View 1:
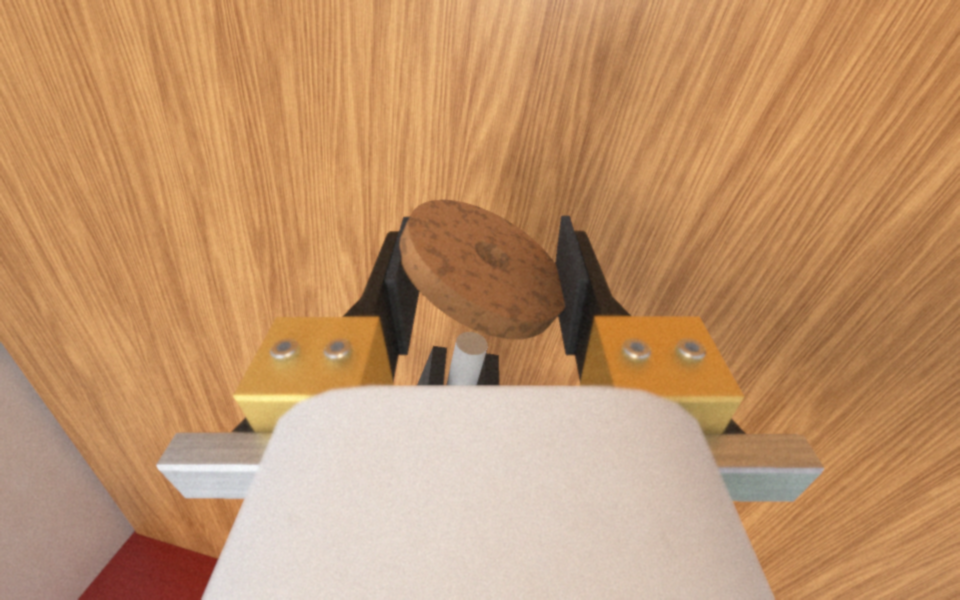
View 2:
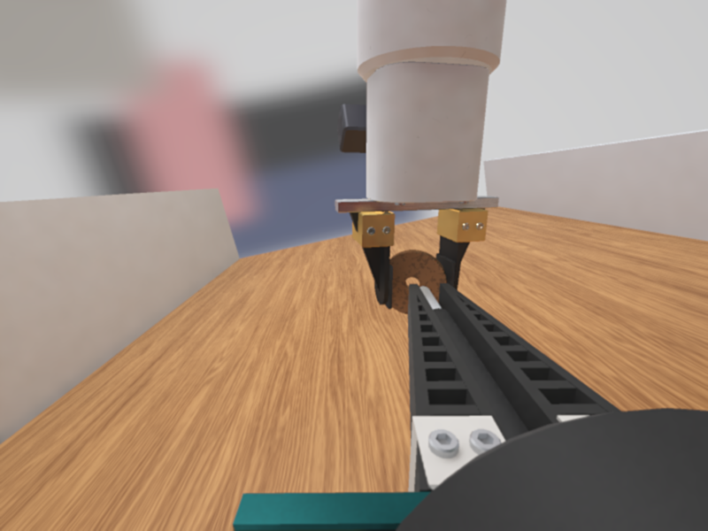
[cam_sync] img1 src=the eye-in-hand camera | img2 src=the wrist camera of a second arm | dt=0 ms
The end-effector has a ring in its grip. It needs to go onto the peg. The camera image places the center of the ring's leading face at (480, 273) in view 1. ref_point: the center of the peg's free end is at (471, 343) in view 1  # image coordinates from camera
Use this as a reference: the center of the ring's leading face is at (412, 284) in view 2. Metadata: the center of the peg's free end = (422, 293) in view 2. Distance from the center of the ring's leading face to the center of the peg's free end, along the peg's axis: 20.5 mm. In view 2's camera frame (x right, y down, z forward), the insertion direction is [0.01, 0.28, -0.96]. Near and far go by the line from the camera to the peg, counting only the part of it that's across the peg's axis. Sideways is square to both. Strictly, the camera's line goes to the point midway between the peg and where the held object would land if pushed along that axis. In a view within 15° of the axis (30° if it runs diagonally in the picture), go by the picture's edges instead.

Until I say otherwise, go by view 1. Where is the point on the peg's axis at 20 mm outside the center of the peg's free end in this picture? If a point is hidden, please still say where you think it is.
(487, 282)

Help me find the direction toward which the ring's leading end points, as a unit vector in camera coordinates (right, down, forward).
[-0.45, 0.69, 0.57]

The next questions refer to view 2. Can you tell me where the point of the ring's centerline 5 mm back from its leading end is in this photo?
(413, 281)

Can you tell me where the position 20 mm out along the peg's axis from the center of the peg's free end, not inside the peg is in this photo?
(415, 281)

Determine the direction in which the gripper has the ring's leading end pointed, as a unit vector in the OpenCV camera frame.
[-0.27, 0.27, -0.93]

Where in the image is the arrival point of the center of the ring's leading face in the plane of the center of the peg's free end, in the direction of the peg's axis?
(419, 297)

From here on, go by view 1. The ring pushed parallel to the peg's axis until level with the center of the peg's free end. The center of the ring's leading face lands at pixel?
(465, 336)

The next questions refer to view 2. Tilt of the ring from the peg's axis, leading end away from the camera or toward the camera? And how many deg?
8° toward

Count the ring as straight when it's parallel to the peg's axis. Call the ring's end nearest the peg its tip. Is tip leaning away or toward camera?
toward

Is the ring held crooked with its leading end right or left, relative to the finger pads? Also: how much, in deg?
27° left

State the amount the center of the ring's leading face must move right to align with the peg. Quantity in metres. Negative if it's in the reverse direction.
0.003

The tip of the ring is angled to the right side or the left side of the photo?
It is angled to the left side.

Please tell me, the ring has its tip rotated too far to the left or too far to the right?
Too far to the left.

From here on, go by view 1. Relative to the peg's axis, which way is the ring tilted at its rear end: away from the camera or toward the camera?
away

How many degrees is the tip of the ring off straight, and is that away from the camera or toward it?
3°, toward the camera
